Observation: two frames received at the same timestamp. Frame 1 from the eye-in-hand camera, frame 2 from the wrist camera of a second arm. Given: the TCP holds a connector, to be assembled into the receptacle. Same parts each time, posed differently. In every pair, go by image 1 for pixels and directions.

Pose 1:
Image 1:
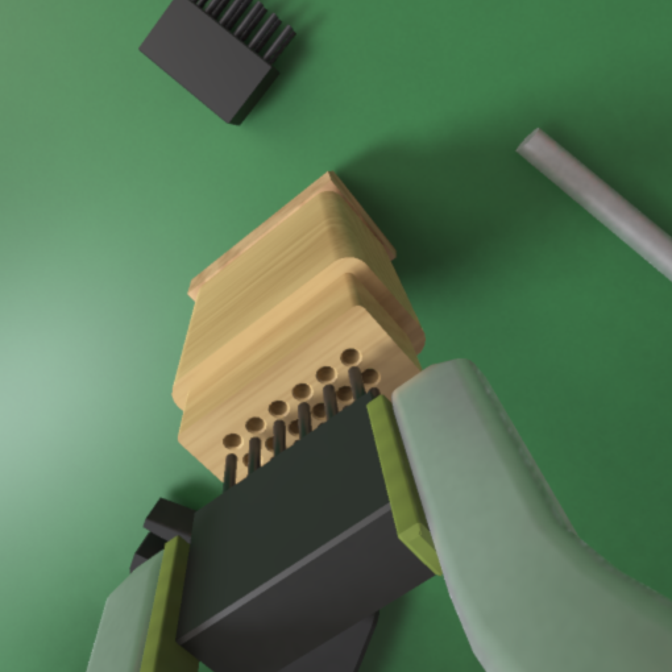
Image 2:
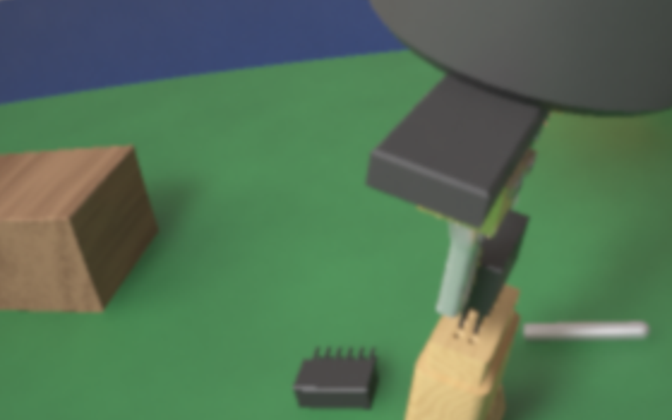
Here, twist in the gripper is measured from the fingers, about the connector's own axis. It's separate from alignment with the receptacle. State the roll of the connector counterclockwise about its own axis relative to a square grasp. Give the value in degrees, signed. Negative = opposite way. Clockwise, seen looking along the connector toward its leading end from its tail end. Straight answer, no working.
0.0
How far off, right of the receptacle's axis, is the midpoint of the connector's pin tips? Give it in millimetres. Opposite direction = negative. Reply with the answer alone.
0.0
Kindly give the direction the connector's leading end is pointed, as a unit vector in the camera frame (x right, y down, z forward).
[-0.02, -0.31, 0.95]

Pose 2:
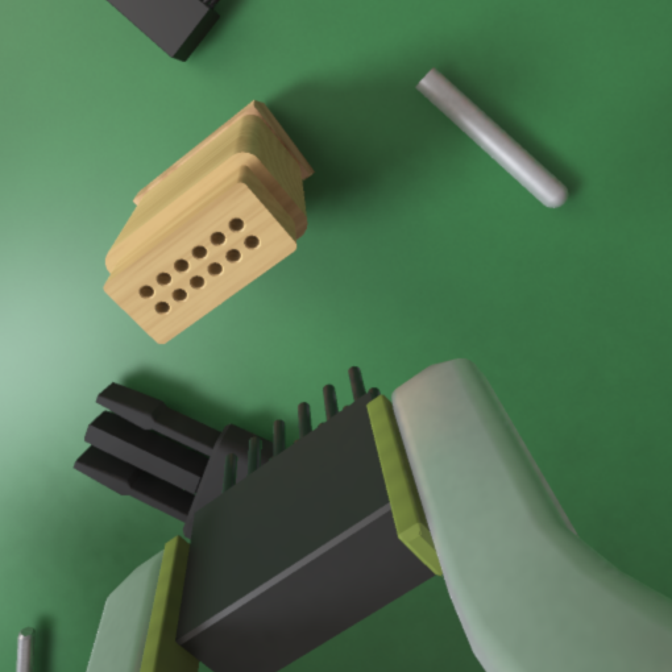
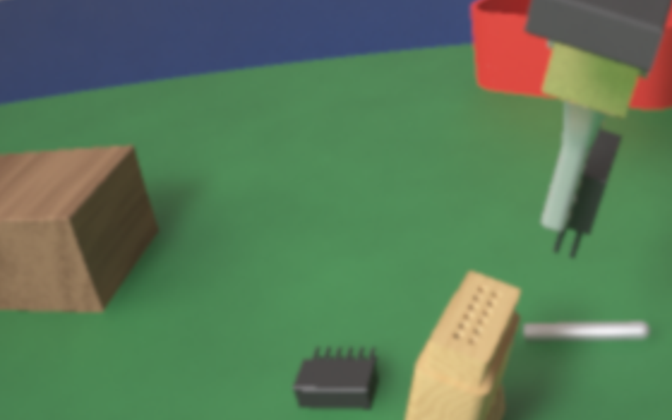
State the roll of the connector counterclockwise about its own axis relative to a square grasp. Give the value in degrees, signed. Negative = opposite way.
0.0
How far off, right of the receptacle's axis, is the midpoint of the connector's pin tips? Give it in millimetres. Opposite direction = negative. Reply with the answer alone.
14.7
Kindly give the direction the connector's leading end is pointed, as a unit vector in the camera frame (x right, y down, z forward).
[-0.02, -0.31, 0.95]

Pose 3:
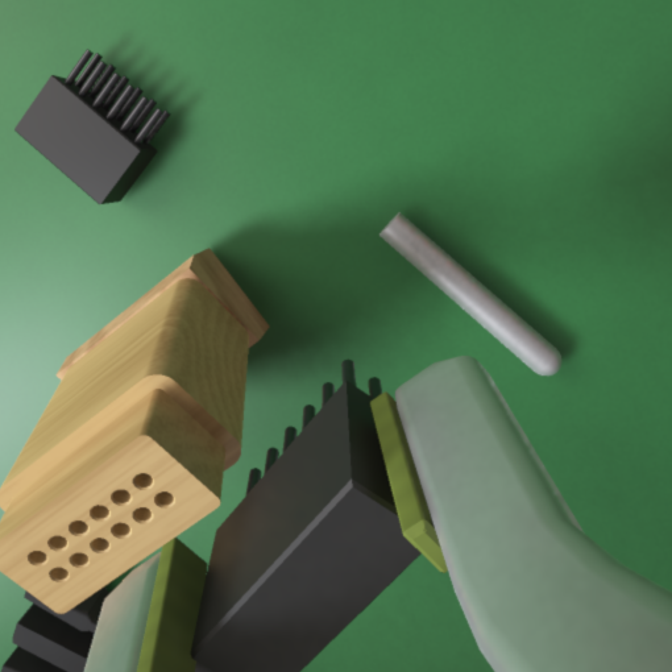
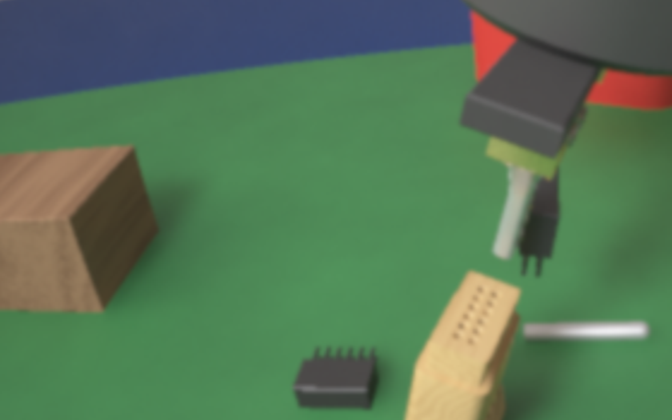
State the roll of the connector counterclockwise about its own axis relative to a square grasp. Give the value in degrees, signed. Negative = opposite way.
15.1
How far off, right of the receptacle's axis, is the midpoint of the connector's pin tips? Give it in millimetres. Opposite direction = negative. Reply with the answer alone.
22.3
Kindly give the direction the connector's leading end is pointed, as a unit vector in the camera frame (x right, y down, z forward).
[0.07, -0.27, 0.96]
